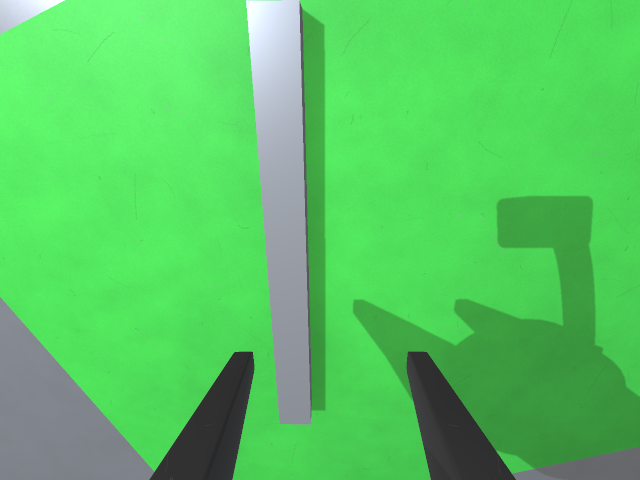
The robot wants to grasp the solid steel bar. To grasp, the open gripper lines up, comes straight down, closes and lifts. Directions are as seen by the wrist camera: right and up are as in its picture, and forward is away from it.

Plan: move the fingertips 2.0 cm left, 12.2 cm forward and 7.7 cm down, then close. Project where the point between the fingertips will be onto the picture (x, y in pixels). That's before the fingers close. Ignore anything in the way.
(295, 412)

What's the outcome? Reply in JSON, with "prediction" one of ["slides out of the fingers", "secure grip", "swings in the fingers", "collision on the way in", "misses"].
{"prediction": "swings in the fingers"}
